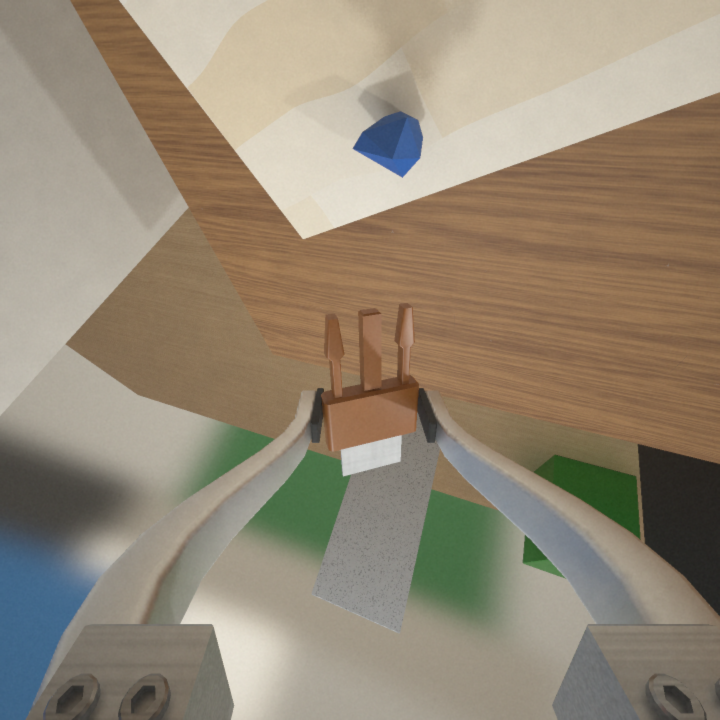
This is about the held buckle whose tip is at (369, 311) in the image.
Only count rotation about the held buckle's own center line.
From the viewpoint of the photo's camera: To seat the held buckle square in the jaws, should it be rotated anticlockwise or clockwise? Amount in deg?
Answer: clockwise, 16.7°
